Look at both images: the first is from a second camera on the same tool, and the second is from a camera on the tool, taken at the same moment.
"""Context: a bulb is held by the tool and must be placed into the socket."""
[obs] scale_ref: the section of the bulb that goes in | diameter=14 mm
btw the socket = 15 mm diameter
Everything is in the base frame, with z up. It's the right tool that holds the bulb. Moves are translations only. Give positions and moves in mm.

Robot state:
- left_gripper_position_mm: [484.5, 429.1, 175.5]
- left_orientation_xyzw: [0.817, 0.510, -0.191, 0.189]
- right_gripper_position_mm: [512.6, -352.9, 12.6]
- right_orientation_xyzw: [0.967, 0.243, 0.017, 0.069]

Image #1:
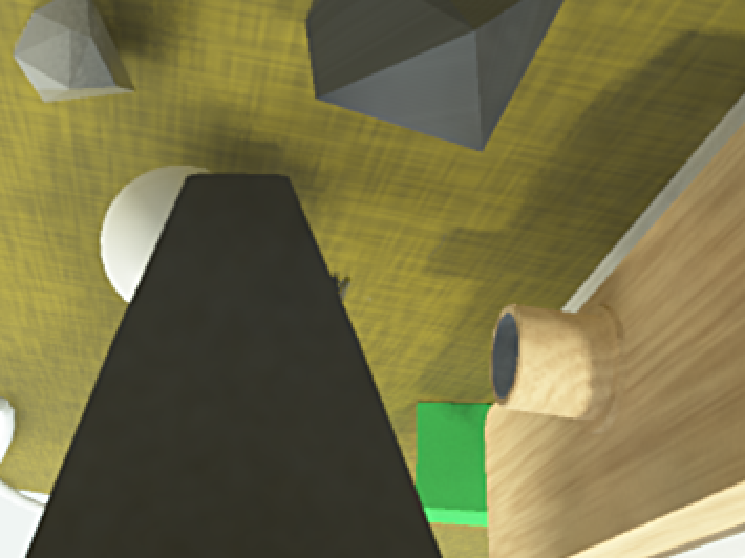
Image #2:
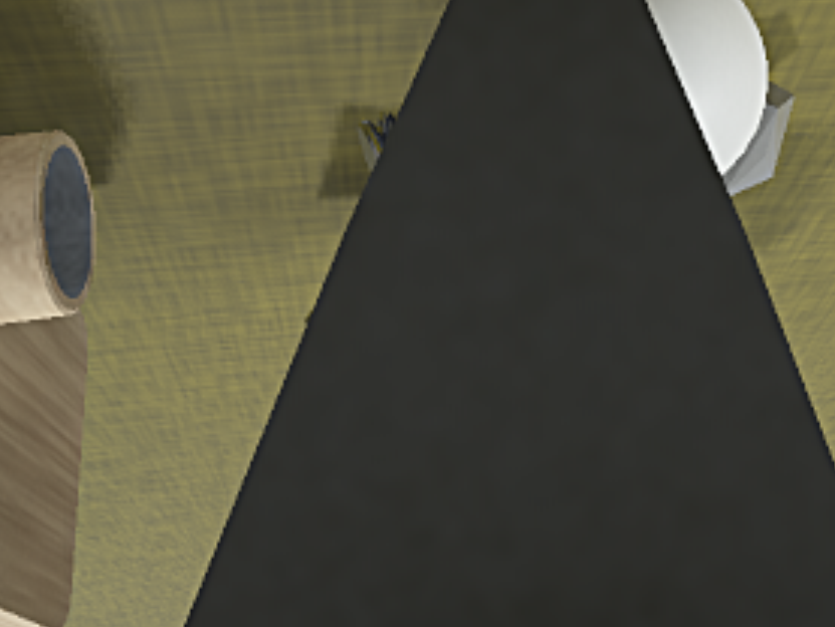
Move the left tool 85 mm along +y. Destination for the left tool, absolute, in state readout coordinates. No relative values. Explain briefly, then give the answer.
Now at [484.5, 429.1, 175.5]
Move by [0.0, 85.0, 0.0]
x: 484.5 + 0.0 = 484.5
y: 429.1 + 85.0 = 514.1
z: 175.5 + 0.0 = 175.5
=> [484.5, 514.1, 175.5]
